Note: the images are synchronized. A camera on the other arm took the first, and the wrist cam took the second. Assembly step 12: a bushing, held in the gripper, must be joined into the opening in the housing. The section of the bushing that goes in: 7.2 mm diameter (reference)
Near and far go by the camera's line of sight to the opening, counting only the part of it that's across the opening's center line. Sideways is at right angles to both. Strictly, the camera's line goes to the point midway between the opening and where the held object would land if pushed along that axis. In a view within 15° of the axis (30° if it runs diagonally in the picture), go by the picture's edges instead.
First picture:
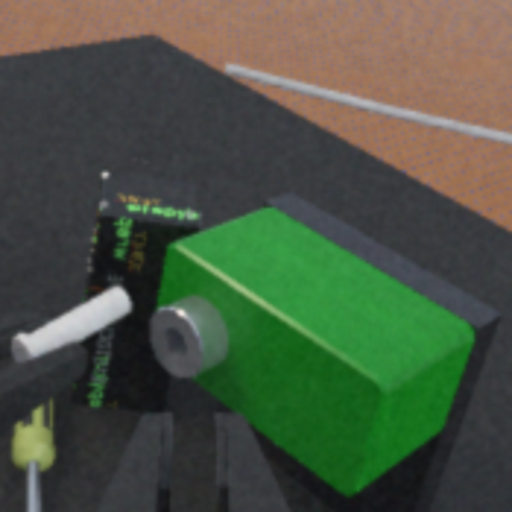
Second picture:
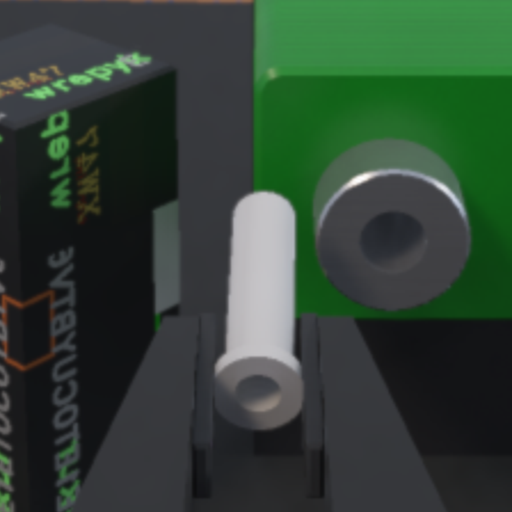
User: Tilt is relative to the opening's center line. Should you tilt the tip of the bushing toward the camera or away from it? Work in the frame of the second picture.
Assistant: away
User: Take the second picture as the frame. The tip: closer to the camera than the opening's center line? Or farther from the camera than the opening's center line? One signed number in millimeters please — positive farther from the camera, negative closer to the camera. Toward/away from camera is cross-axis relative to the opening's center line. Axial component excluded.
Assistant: -7.1
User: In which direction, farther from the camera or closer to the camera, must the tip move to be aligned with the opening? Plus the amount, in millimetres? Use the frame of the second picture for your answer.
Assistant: 7.1 mm farther
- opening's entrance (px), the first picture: (175, 343)
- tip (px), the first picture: (121, 300)
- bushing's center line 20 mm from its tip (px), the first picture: (58, 335)
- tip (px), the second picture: (264, 217)
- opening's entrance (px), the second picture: (393, 242)
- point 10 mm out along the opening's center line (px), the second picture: (399, 281)
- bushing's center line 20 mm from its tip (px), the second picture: (260, 327)
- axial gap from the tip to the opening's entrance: 5.2 mm
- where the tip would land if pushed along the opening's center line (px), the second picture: (264, 198)
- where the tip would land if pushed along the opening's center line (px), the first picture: (136, 293)
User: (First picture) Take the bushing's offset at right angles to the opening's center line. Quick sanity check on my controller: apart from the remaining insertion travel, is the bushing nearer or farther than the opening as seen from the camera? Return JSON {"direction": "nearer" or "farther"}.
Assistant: {"direction": "farther"}
